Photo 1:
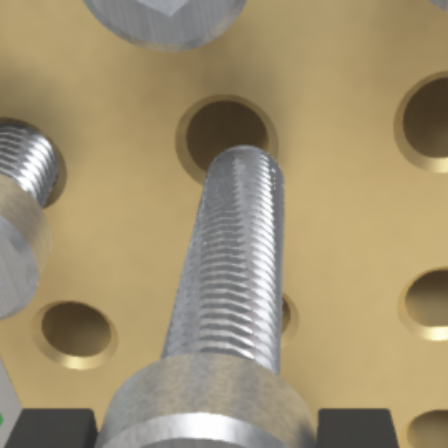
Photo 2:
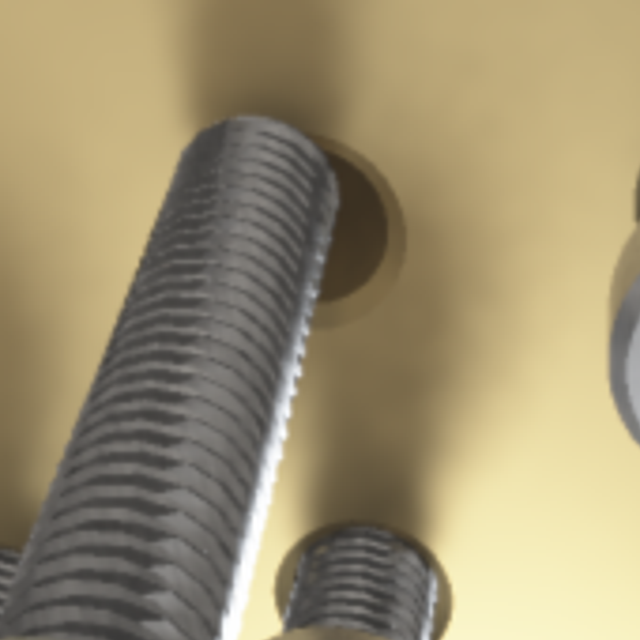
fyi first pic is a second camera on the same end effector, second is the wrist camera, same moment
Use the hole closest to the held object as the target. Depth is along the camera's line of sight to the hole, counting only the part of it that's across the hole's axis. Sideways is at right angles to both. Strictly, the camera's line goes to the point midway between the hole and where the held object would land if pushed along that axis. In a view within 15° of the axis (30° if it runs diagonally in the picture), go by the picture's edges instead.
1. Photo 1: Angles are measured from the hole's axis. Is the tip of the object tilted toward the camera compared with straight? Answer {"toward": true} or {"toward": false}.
{"toward": false}
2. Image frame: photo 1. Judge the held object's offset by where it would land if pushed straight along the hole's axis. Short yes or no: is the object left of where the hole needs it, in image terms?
No
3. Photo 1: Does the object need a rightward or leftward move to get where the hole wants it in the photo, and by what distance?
Leftward, 4 mm
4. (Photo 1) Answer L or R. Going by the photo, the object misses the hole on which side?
R
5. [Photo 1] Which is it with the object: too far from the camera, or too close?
Too far from the camera, 5 mm.
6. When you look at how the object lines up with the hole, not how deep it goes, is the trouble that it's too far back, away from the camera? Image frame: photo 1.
Yes
